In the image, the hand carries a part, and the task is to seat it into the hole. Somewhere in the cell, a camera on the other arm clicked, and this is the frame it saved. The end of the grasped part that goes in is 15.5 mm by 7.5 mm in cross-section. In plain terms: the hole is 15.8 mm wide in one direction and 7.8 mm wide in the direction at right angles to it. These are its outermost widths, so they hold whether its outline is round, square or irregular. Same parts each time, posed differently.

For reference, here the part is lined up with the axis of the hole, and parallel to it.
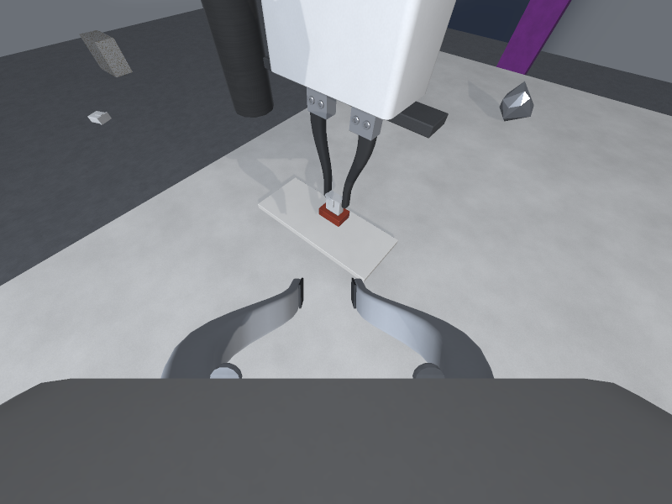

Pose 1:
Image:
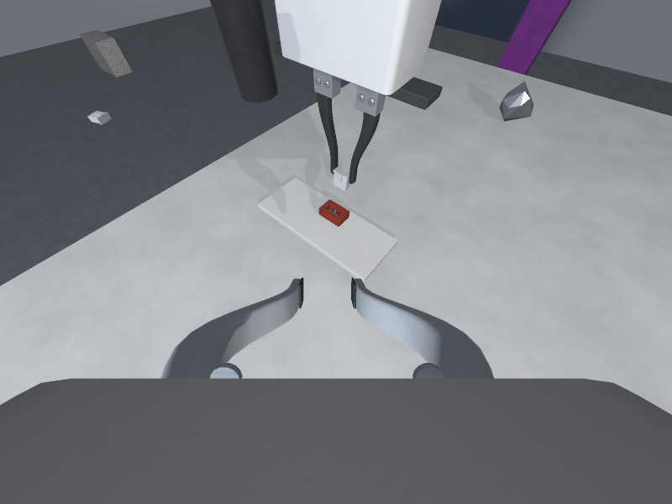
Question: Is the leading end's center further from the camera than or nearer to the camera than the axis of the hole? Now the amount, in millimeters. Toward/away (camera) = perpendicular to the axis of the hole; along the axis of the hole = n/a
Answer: Further, 32.6 mm
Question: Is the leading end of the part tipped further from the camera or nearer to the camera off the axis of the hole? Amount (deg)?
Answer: Nearer, 3.6 degrees
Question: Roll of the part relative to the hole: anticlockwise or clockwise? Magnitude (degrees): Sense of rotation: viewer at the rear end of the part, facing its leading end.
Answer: Anticlockwise, 1.0 degrees

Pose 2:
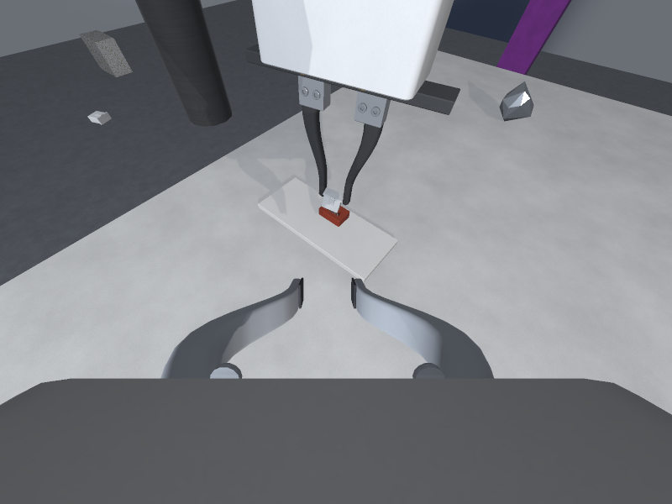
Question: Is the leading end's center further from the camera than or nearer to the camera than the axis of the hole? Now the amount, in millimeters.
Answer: Nearer, 5.1 mm
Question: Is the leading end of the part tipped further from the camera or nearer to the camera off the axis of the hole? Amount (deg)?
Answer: Further, 3.0 degrees
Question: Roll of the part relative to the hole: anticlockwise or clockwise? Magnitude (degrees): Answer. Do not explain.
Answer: Anticlockwise, 19.1 degrees

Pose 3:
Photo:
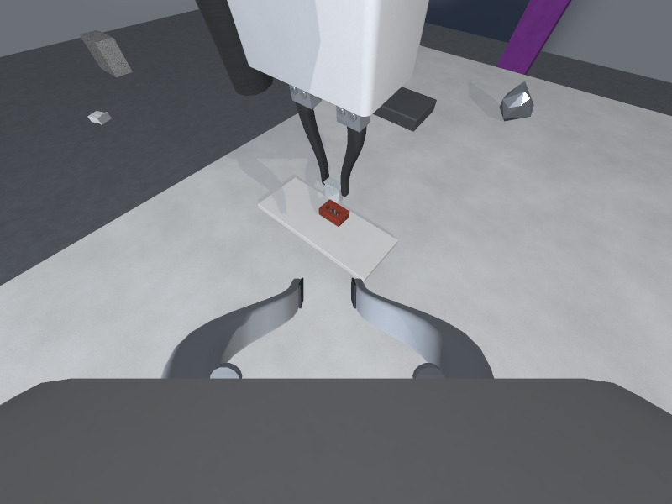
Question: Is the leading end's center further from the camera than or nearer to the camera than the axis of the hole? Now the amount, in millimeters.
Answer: Further, 5.7 mm
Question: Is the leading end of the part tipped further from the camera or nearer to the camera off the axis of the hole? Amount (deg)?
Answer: 0.0 degrees
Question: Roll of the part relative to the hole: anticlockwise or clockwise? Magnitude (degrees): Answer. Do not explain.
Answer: Anticlockwise, 0.3 degrees

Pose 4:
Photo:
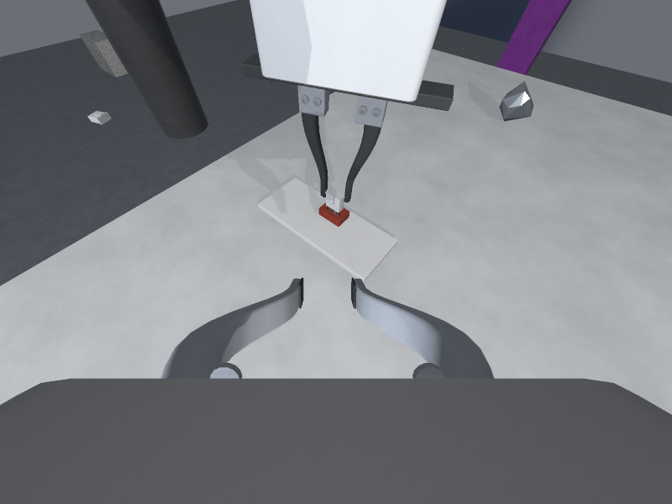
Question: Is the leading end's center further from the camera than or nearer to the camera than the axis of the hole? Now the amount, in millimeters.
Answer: Nearer, 0.1 mm
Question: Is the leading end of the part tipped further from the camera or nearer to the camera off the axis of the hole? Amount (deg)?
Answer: Nearer, 0.1 degrees
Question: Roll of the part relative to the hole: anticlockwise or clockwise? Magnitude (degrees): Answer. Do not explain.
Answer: 0.0 degrees

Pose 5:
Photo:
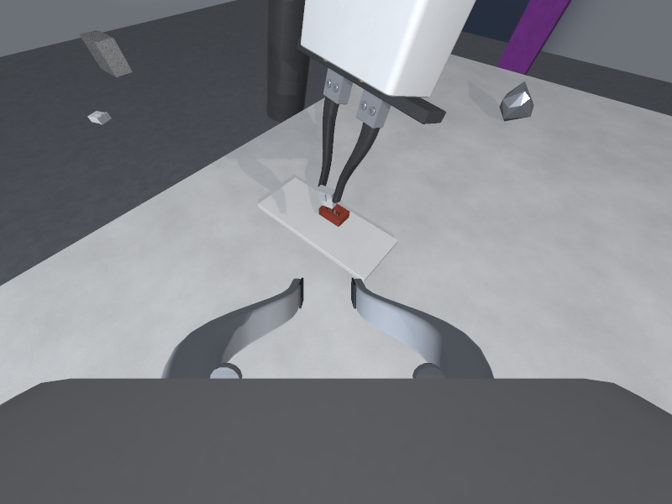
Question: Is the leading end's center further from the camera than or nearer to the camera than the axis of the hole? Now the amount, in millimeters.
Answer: Further, 4.6 mm
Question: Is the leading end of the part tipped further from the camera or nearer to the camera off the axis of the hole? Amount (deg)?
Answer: Nearer, 3.0 degrees
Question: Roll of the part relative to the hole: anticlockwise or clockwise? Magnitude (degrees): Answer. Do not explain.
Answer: Anticlockwise, 5.4 degrees

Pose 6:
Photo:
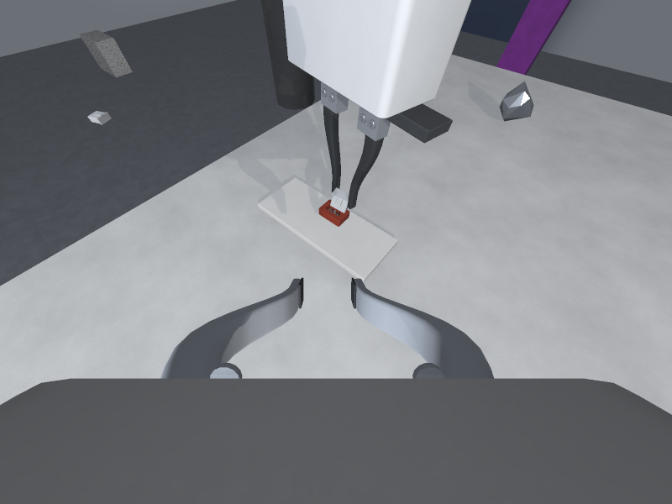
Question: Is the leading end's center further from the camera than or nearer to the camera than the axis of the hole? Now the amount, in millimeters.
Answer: Further, 0.9 mm
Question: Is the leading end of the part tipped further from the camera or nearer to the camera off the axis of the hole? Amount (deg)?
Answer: Further, 5.4 degrees
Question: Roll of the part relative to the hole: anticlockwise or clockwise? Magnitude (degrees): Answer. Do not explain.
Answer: Anticlockwise, 11.0 degrees
